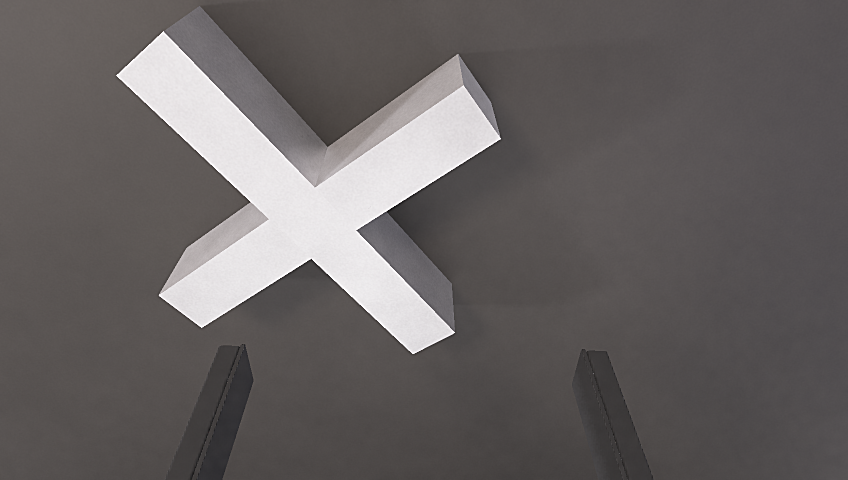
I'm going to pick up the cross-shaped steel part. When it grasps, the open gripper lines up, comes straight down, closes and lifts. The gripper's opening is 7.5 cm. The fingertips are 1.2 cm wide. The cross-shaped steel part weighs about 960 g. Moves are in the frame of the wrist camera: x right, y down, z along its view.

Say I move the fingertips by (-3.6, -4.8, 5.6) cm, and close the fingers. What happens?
It's held firmly, and lifts cleanly.

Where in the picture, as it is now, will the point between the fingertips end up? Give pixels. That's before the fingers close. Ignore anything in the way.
(307, 180)

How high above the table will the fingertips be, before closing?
1.0 cm

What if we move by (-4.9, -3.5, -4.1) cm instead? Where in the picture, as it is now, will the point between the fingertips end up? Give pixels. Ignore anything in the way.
(90, 202)

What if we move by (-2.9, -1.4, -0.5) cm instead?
(283, 307)

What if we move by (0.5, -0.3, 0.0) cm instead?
(437, 352)
